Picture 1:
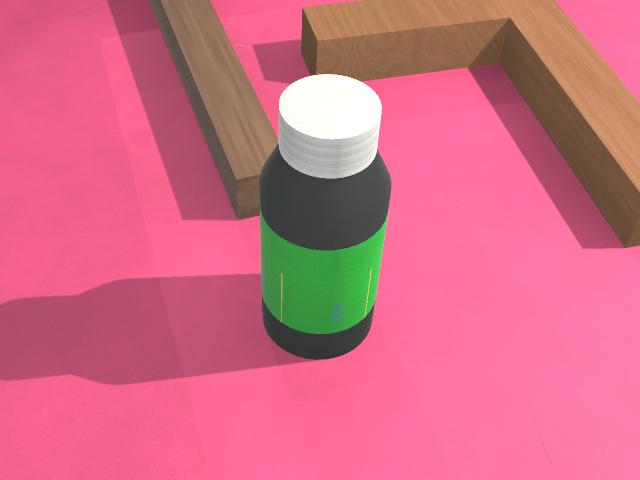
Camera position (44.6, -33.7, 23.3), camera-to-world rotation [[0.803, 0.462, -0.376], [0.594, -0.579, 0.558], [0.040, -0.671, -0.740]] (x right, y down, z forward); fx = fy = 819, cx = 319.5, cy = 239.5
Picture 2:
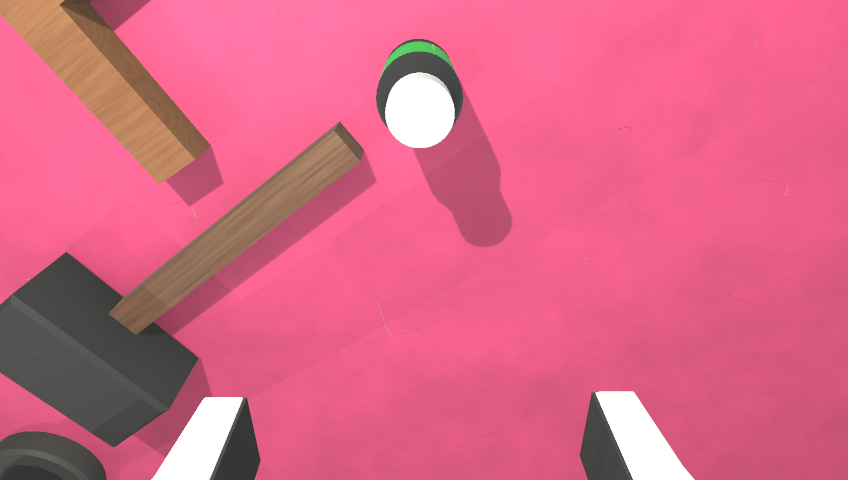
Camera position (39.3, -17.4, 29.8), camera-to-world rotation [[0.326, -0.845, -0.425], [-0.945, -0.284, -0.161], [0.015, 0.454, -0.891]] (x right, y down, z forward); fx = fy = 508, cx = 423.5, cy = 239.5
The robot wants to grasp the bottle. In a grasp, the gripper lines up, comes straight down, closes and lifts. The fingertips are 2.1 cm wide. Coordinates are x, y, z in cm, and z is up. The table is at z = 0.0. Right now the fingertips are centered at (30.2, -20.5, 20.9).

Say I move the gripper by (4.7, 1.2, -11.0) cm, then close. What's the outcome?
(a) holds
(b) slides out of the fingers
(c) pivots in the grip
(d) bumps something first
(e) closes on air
e
